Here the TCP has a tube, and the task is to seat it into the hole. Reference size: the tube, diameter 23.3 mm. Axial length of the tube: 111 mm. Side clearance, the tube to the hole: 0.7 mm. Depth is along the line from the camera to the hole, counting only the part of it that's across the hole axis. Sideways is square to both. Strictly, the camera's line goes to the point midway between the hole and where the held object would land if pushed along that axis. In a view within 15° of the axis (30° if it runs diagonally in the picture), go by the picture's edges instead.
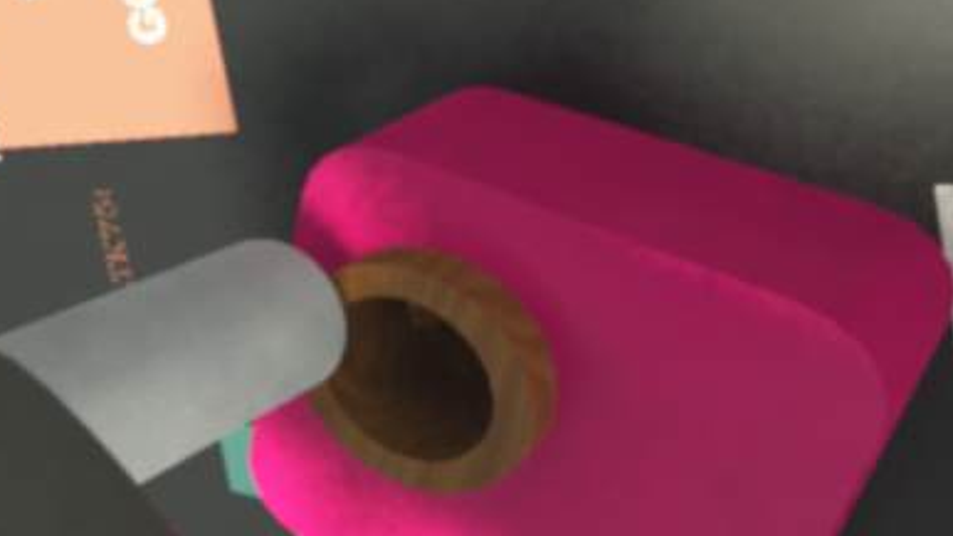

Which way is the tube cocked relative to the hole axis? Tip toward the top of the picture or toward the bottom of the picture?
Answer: down
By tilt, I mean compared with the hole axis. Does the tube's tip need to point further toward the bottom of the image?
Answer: No
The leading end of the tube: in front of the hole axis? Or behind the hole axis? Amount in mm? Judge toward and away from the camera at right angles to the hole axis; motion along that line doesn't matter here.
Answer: behind, 9 mm
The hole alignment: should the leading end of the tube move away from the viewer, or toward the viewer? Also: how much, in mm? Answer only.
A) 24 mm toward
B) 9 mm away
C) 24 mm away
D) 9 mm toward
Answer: D
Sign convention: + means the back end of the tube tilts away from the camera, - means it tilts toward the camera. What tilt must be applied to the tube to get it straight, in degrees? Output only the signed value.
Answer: +4
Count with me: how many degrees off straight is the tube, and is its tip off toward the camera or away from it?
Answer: 4 degrees, away from the camera.
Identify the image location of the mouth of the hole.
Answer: (402, 379)
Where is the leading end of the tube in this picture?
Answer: (272, 314)
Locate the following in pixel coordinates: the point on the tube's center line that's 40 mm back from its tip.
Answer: (99, 396)
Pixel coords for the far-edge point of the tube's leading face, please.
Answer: (224, 350)
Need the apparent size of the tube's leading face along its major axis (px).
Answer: 161 px
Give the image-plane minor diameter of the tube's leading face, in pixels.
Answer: 125 px
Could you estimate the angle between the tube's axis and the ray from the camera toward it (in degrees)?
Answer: 37 degrees
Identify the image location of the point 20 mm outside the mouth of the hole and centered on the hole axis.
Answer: (326, 438)
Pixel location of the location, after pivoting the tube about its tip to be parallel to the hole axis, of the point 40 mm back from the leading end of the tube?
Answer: (98, 422)
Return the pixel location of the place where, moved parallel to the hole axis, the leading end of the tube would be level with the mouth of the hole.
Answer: (281, 308)
